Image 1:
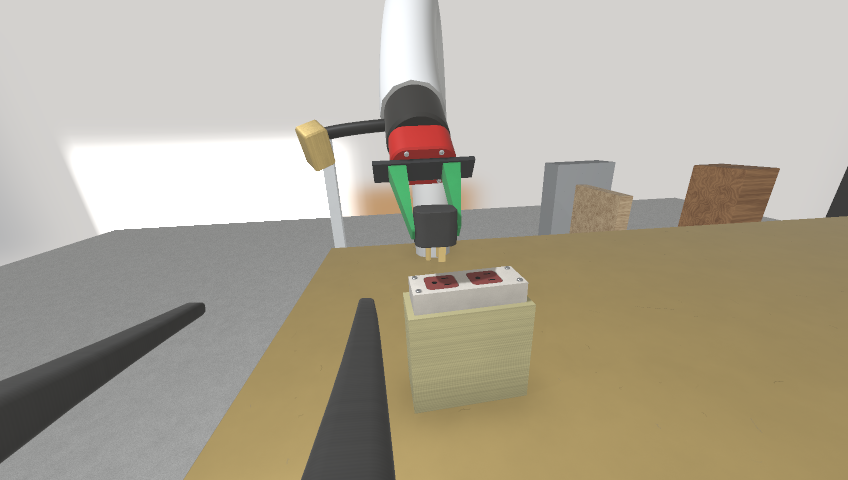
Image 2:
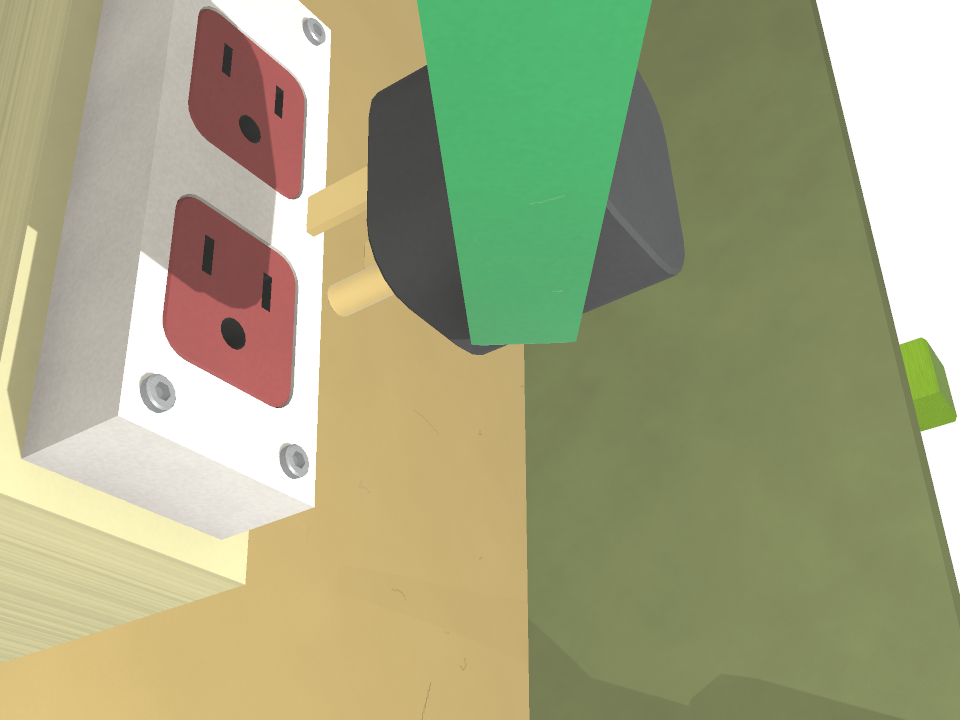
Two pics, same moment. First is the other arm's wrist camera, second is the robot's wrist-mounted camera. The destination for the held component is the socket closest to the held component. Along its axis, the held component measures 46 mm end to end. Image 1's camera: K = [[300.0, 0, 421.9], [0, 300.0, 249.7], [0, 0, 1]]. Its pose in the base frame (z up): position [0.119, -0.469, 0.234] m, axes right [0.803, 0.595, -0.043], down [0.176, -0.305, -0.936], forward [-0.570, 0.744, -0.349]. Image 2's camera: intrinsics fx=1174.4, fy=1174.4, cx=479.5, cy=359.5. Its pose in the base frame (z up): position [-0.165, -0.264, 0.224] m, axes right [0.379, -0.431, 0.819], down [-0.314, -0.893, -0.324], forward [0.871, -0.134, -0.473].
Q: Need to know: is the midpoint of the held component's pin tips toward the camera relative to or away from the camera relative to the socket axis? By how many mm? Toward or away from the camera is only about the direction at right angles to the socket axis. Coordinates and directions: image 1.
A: away, 1 mm

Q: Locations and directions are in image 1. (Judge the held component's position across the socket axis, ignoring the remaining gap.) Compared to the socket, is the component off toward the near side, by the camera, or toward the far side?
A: Toward the far side, 1 mm.

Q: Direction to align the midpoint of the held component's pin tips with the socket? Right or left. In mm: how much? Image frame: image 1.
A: right, 5 mm

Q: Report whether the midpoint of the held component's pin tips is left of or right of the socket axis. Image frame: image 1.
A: left

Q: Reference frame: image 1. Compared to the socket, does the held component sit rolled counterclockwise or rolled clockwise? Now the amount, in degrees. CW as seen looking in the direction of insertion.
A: clockwise, 2°

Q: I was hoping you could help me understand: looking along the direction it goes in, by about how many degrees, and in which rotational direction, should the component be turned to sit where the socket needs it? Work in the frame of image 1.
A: 2° counterclockwise
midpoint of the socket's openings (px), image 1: (440, 281)
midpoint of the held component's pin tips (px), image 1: (434, 259)
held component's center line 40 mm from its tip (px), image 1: (434, 215)
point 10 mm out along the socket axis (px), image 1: (440, 271)
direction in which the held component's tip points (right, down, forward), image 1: [0.02, 0.93, 0.36]
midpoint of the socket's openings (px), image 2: (236, 301)
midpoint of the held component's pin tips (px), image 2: (337, 268)
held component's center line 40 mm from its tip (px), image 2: (580, 150)
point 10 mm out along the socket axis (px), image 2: (284, 278)
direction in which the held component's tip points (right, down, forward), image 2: [-0.82, 0.34, 0.45]
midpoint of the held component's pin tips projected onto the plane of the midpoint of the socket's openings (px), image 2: (226, 321)
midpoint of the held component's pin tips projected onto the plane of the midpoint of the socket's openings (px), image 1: (435, 281)

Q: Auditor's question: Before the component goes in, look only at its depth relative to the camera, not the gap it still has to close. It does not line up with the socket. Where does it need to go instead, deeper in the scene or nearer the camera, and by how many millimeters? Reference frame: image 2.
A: Deeper in the scene, 4 mm
